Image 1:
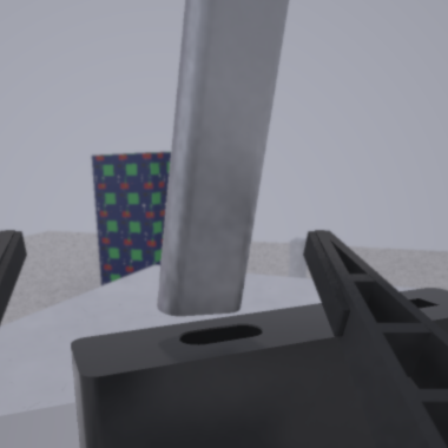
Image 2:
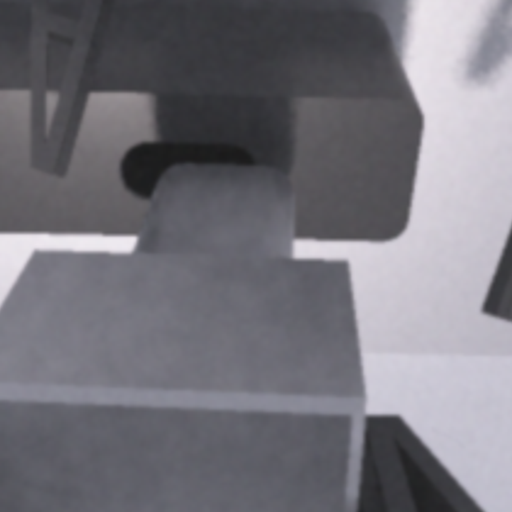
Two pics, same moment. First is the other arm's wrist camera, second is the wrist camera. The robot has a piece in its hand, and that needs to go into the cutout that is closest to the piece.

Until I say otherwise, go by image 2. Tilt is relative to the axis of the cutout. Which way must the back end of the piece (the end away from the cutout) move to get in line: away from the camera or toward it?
Away from the camera
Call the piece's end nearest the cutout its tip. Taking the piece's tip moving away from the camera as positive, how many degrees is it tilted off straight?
10°
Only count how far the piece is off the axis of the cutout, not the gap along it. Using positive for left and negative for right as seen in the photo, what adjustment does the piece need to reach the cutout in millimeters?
+6 mm
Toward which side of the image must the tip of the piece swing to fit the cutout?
Left
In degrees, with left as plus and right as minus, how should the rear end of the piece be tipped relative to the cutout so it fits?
-4°
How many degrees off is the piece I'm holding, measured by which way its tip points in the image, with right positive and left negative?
4°
